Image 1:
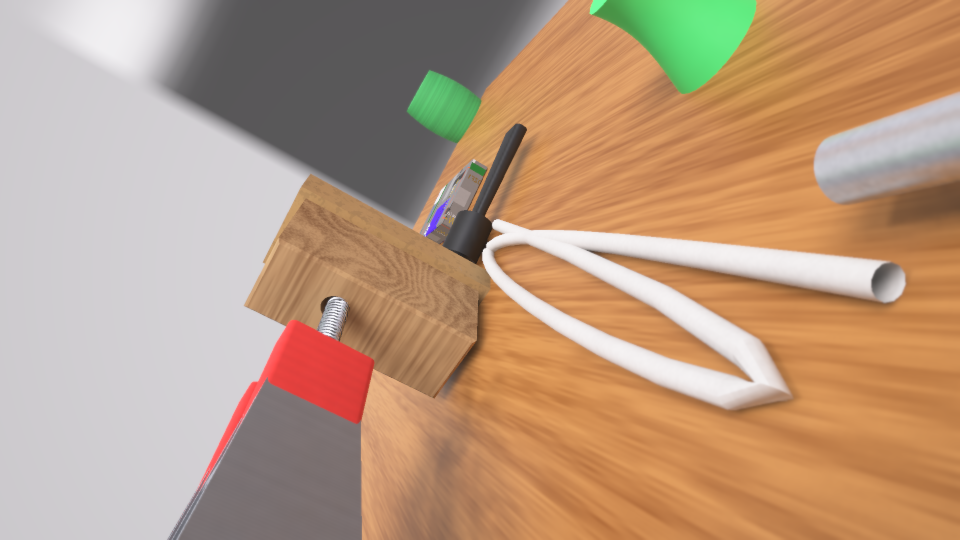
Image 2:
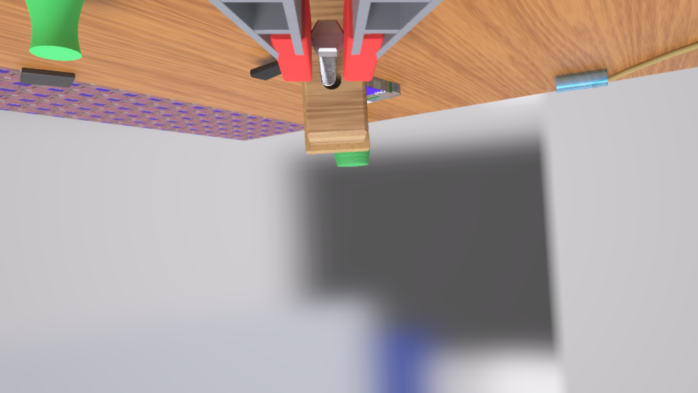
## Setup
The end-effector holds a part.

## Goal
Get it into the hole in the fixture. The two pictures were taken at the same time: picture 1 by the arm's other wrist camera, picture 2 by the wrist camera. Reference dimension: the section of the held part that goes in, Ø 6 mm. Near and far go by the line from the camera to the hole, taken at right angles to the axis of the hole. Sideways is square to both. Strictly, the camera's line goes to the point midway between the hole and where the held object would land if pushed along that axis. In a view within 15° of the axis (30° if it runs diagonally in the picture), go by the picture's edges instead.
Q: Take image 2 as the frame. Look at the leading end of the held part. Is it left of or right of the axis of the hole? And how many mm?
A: 1.3 mm left
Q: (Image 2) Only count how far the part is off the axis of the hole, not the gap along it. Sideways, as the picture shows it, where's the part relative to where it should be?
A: Too far left
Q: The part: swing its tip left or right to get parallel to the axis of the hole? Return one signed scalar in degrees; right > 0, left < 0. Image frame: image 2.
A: +1
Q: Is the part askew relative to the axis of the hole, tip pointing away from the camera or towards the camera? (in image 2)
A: towards
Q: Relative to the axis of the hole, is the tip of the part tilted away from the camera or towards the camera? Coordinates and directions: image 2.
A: towards
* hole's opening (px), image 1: [334, 308]
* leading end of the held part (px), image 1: [338, 306]
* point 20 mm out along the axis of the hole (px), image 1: [315, 353]
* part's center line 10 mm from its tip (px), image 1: [330, 328]
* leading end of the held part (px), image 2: [328, 78]
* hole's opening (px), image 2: [331, 79]
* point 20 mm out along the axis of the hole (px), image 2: [330, 63]
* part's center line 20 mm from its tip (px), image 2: [327, 59]
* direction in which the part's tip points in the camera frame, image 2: [-0.04, 0.06, 1.00]
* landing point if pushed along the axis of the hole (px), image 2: [328, 78]
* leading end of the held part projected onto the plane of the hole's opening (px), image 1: [338, 305]
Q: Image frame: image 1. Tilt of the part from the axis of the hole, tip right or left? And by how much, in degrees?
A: 2° left
